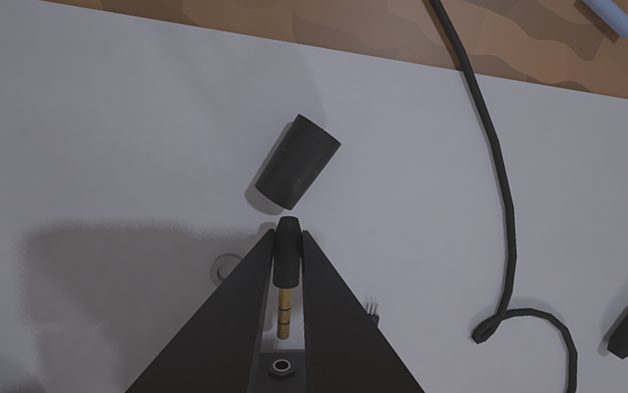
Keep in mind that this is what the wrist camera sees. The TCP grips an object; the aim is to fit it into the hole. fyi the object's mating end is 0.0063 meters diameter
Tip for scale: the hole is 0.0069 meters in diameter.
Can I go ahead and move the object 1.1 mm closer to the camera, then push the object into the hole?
No. Swing the object's rear end 4° farther from the camera, pivoting on its leading end. Then make that move, and guide it straight in.
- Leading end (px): (282, 337)
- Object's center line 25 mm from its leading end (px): (285, 291)
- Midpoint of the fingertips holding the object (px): (288, 240)
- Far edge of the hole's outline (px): (281, 360)
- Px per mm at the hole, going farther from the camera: 1.3
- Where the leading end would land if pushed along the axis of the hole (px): (281, 363)
